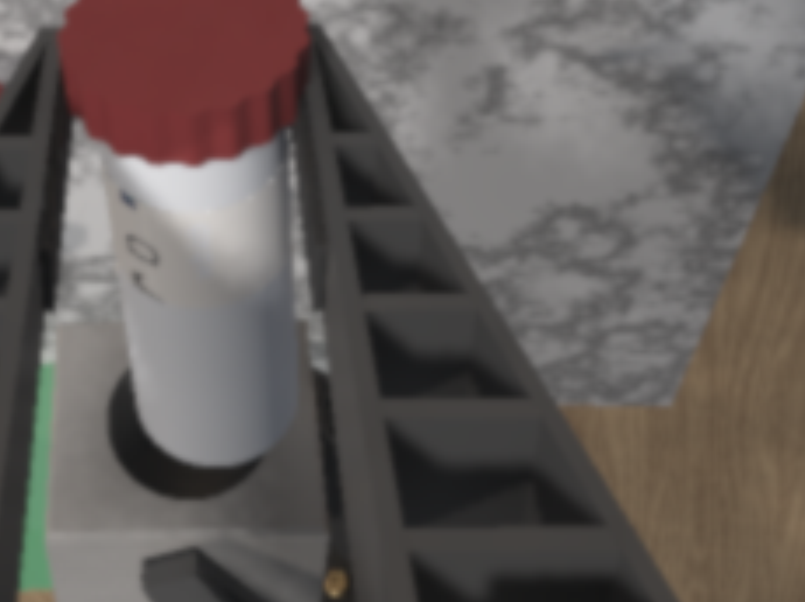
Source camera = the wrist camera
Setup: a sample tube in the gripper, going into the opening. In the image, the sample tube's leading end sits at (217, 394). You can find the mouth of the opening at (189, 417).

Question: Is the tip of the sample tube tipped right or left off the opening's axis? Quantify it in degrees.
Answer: Right, 3°
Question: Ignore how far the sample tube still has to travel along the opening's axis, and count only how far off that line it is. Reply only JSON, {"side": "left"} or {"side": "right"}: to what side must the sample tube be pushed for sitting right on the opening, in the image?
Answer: {"side": "left"}
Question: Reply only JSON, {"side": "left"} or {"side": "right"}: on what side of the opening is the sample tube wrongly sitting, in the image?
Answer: {"side": "right"}
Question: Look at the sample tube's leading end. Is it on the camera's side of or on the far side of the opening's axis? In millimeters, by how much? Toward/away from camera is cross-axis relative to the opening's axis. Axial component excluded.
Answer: Camera's side, 2.8 mm
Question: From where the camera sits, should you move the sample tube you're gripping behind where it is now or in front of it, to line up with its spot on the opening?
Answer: Behind
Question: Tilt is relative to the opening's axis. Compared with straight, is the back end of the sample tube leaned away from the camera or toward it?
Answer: Away from the camera
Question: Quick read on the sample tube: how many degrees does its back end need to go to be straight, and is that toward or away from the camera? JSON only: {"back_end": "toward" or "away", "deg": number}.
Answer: {"back_end": "toward", "deg": 6}
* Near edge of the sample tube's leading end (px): (218, 462)
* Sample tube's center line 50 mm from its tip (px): (195, 151)
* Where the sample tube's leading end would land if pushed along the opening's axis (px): (217, 435)
